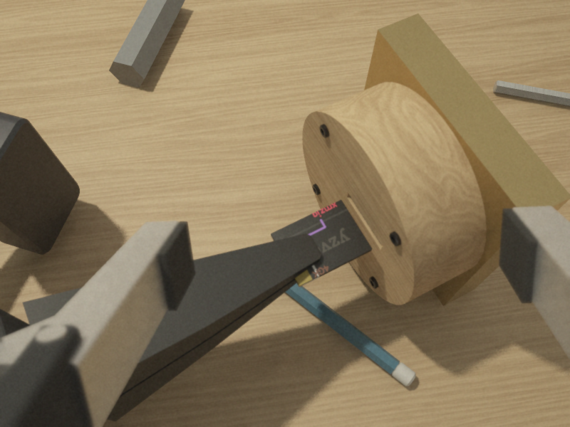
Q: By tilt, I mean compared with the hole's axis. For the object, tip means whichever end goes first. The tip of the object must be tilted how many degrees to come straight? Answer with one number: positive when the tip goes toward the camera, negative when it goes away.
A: -2.0°
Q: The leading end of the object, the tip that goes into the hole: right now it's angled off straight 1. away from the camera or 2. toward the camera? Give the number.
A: 2
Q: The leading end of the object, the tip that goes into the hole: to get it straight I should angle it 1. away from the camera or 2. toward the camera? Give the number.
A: 1
